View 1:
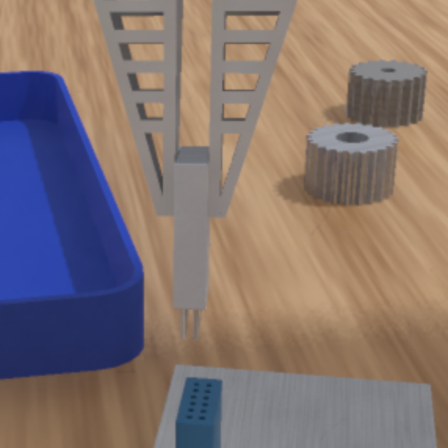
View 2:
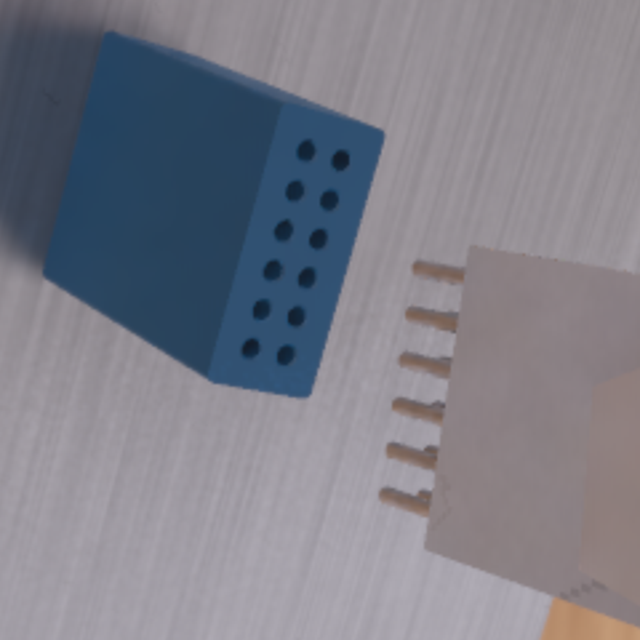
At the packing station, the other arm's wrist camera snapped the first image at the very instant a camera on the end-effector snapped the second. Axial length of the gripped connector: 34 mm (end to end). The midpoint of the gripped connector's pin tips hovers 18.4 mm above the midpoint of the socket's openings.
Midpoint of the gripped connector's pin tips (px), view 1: x=191, y=327
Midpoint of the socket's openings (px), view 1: x=199, y=400
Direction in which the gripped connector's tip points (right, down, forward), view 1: [0.02, 0.95, 0.32]
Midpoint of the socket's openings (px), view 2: x=297, y=255
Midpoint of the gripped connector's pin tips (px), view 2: x=421, y=384
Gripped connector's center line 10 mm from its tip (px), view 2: x=527, y=412
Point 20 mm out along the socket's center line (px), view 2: x=475, y=345
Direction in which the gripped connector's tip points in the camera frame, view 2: [-0.65, -0.22, 0.73]
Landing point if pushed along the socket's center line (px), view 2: x=262, y=298
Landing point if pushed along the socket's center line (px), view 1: x=190, y=407
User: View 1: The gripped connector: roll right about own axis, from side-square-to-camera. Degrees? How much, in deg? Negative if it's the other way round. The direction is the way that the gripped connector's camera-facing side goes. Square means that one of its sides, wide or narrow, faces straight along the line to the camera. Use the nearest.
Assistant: -3
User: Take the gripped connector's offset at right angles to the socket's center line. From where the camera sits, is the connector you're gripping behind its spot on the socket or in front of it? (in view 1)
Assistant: In front
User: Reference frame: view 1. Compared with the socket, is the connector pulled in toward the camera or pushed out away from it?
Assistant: Pulled in
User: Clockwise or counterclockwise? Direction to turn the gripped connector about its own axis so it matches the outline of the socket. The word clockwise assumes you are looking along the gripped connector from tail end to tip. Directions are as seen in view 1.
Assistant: Clockwise
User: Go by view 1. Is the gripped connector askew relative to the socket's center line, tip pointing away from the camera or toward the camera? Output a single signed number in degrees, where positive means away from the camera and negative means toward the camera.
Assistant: -9
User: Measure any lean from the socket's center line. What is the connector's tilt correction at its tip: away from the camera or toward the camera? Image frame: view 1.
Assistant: The tip needs 9° away from the camera.
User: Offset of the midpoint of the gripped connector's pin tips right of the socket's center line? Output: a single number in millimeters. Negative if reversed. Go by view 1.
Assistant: -1.9
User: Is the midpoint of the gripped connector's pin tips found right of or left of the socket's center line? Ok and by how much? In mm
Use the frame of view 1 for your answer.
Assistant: 1.9 mm left
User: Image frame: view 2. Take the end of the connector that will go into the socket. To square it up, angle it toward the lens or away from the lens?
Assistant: Toward the lens
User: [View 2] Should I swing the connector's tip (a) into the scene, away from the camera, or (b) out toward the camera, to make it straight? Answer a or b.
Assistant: b
